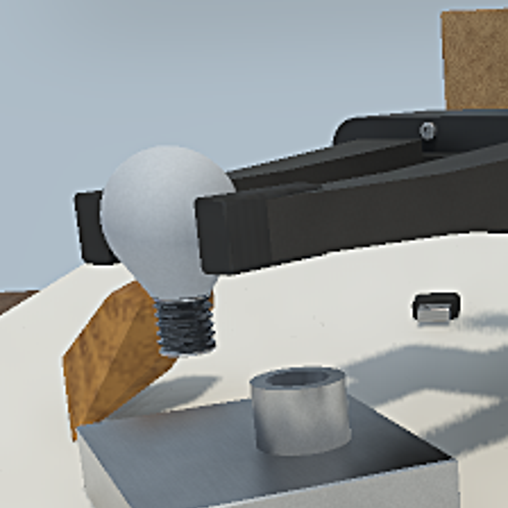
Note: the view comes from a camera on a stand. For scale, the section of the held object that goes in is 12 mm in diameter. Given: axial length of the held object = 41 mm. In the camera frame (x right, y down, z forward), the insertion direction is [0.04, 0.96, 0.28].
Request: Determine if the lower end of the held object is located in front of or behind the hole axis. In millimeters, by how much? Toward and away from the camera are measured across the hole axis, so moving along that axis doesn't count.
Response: 3.2 mm in front
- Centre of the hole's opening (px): (297, 378)
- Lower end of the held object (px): (188, 350)
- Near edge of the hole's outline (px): (299, 385)
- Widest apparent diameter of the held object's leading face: 57 px
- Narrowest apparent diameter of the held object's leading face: 12 px
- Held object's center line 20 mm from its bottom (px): (176, 254)
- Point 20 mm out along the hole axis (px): (289, 285)
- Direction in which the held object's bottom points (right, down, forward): [0.04, 0.96, 0.28]

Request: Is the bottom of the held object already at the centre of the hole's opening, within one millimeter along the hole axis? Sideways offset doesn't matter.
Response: No
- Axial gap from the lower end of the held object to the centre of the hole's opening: 8.7 mm
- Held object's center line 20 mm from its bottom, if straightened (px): (176, 254)
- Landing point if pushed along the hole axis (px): (193, 391)
